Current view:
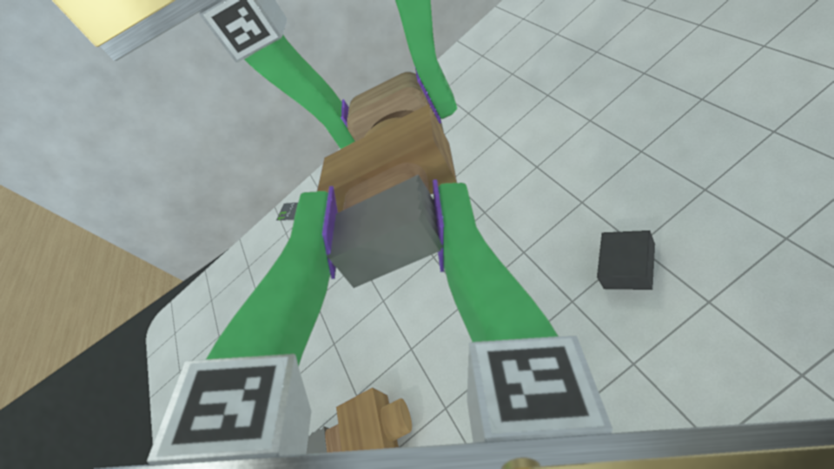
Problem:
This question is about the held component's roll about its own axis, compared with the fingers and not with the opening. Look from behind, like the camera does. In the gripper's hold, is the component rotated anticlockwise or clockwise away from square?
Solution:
It's rotated anticlockwise by 25 degrees.
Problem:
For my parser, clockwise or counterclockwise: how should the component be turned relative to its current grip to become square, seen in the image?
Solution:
clockwise
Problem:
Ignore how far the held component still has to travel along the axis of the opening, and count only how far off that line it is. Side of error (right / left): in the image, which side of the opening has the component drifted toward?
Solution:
Left
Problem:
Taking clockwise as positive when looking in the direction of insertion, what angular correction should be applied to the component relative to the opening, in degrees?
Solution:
2°
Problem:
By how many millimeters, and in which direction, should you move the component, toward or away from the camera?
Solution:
6.0 mm away from the camera
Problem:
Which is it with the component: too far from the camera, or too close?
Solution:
Too close to the camera, 6.0 mm.
